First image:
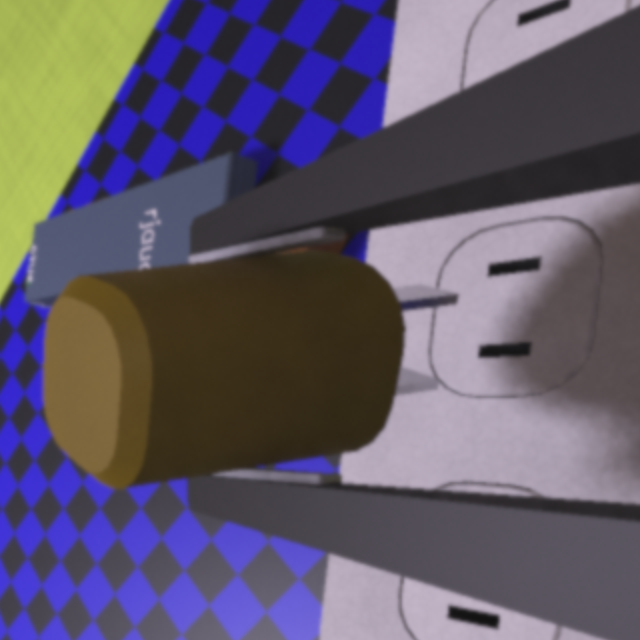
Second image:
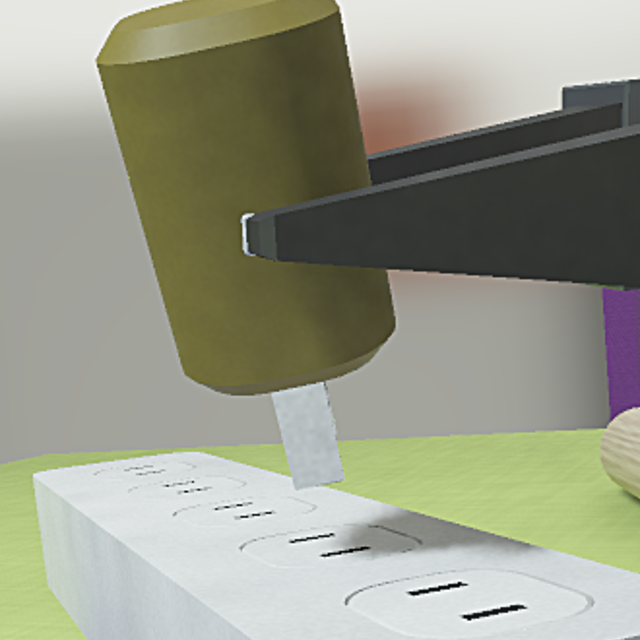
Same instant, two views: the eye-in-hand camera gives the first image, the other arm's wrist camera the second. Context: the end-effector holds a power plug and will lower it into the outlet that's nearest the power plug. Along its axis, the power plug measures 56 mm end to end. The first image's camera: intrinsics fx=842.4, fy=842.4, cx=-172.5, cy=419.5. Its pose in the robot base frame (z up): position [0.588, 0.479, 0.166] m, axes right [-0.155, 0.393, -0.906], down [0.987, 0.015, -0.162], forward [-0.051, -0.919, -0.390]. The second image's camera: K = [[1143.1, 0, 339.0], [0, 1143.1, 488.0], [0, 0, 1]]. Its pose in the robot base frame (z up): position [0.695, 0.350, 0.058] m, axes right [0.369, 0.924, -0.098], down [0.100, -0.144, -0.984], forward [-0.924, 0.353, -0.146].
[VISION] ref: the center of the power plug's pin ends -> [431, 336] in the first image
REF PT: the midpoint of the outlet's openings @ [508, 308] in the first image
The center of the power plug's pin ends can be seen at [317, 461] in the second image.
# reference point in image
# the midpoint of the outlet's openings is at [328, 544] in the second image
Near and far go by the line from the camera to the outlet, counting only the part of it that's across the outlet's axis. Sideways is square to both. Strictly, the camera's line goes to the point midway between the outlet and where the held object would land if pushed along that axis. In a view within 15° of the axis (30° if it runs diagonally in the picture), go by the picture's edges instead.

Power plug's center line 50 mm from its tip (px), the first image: [117, 378]
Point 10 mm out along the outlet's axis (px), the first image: [467, 293]
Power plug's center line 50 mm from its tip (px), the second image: [225, 60]
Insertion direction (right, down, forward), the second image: [0.10, 0.98, 0.15]
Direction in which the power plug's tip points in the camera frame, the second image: [0.19, 0.86, 0.48]
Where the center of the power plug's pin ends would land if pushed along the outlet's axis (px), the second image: [326, 555]
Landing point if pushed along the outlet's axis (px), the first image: [483, 353]
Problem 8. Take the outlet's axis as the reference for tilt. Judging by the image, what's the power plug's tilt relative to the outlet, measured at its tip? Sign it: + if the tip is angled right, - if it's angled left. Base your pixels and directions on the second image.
6°
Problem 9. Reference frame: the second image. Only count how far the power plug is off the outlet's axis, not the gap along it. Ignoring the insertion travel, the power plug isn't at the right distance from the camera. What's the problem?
It's too close to the camera.
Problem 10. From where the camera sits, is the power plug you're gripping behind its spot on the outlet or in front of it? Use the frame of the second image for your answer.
In front
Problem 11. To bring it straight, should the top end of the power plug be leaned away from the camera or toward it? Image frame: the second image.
Lean it 21 degrees away from the camera.
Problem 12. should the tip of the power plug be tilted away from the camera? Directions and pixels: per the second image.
no
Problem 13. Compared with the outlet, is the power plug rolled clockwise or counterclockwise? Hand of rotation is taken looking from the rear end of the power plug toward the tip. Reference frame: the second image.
Clockwise
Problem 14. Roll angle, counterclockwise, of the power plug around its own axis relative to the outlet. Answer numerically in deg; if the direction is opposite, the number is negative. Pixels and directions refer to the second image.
-20
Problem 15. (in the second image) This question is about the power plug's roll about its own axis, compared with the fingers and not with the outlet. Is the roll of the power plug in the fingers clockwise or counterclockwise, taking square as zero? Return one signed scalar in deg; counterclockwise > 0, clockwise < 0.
-21
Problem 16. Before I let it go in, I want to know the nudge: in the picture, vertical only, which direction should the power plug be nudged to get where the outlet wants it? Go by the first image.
Up
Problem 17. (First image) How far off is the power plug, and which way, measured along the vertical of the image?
7 mm toward the bottom
